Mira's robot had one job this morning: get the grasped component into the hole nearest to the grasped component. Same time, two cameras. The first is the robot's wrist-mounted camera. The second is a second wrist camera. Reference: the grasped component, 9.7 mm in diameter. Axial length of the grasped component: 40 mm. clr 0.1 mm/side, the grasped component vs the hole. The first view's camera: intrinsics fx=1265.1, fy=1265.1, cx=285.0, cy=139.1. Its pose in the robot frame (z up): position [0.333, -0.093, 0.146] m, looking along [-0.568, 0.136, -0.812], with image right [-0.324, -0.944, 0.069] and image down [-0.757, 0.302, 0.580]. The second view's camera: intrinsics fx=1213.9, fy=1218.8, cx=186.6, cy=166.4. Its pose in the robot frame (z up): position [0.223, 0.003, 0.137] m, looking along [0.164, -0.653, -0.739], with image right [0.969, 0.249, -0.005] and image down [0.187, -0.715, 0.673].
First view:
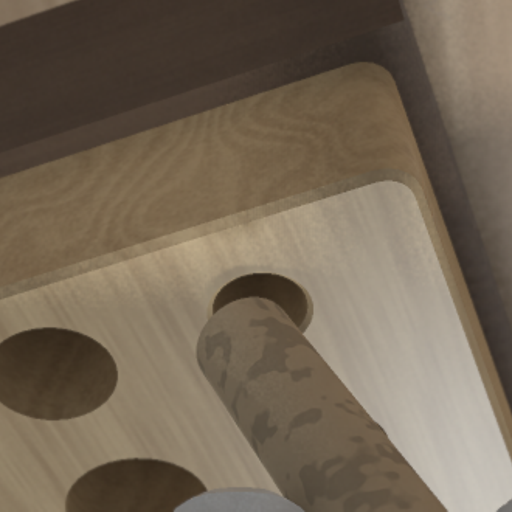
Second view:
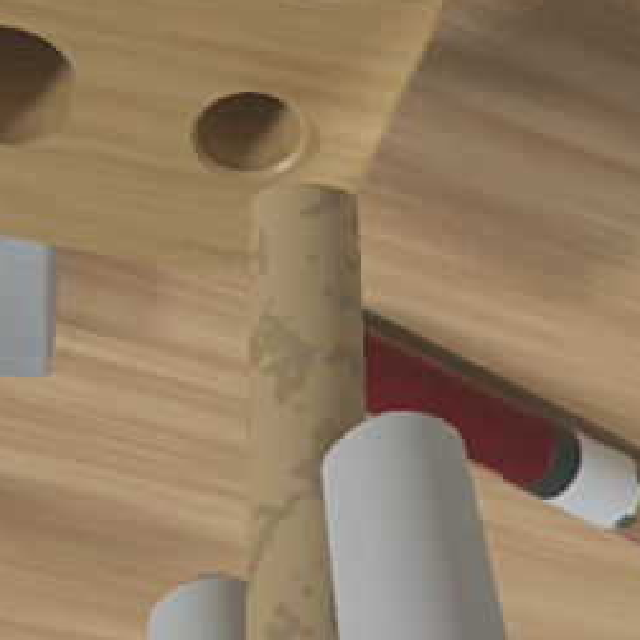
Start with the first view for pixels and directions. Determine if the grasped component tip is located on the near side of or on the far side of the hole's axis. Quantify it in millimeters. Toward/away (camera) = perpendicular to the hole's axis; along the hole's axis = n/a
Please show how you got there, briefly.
The first view: tip at (243, 342), hole at (260, 312)
The second view: tip at (303, 205), hole at (249, 137)
Let g be the gap along the axis, d the offset away from the first view's camera, and s the offset to the right in the first view
s ≈ -1.8 mm
In the first view it looks 2.7 mm out along the axis: 0.69 g + 0.73 d + 0.01 s = 2.7
In the second view it looks 6.3 mm out along the axis: 0.66 g - 0.44 d + 0.61 s = 6.3
Solving: g = 8.4 mm, d = -4.2 mm
Answer: 4.2 mm to the near side
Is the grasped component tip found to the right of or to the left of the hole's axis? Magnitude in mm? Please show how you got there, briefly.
Tip at (243, 342), hole at (260, 312)
Gap along the axis ≈ 8.5 mm
Pushed straight in, it lands at (240, 282)
Its miss has a component of 18.0 px left
Scale that way ≈ 9.83 px/mm
Offset = 18.0 / 9.83 = 1.8 mm
Answer: 1.8 mm left
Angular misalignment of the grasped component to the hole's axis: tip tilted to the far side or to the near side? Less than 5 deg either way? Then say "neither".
far side
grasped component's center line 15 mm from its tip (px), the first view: (308, 430)
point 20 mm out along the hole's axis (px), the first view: (272, 466)
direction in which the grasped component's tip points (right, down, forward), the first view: [-0.40, -0.37, 0.84]
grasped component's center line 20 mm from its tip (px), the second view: (306, 429)
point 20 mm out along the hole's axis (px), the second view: (257, 298)
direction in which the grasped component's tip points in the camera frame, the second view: [0.03, -0.90, 0.42]
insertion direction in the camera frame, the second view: [0.00, -0.67, 0.74]
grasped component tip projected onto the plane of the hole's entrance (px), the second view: (297, 142)
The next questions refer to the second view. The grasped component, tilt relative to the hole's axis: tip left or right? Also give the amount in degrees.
4 deg right
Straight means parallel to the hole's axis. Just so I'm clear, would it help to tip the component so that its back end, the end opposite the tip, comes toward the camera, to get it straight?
Yes
